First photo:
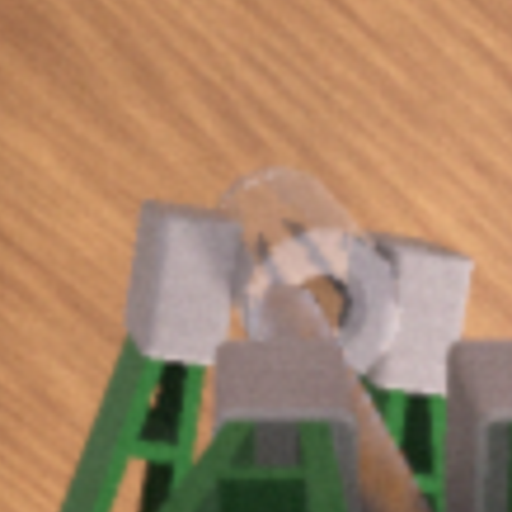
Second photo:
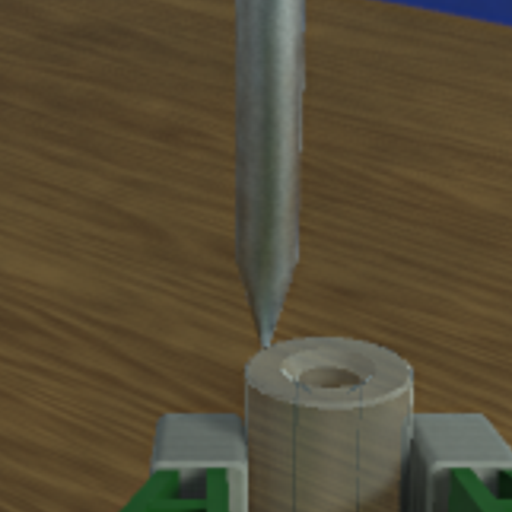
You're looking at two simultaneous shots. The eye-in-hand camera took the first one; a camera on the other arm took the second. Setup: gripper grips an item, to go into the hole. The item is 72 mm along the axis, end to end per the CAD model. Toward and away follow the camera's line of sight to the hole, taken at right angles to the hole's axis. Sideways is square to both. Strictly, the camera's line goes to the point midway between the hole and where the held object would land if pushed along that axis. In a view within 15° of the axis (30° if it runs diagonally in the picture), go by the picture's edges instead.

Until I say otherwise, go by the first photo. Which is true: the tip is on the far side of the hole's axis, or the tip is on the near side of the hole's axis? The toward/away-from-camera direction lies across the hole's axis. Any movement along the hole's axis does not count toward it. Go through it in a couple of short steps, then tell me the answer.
The first photo: tip at (271, 284), hole at (323, 309)
The second photo: tip at (265, 344), hole at (328, 367)
Let g be the gap along the axis, d the offset away from the first photo's camera, and s the offset to the right in the first photo
s ≈ -3.1 mm
In the first photo it looks -4.6 mm out along the axis: 0.33 g + 0.94 d + 0.03 s = -4.6
In the second photo it looks 1.9 mm out along the axis: 0.92 g - 0.28 d + 0.29 s = 1.9
Solving: g = 1.4 mm, d = -5.3 mm
So: Near side
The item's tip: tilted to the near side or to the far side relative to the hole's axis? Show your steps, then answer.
If it were straight, the item would be seen about 18° from end-on
It's seen about 20° from end-on
Its back end leans 20 - 18 = 2° to the far side, so its tip points to the near side
So: Near side
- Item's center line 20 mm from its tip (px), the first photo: (308, 358)
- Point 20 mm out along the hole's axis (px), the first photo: (365, 375)
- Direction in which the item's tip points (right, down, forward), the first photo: [-0.12, -0.21, 0.97]
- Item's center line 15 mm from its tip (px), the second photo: (267, 192)
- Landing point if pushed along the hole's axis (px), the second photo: (265, 359)
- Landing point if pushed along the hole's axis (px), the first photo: (269, 280)
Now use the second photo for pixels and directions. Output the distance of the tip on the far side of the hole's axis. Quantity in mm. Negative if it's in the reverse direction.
+1.6
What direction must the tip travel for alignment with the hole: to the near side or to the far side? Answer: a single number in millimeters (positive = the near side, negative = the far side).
+1.6
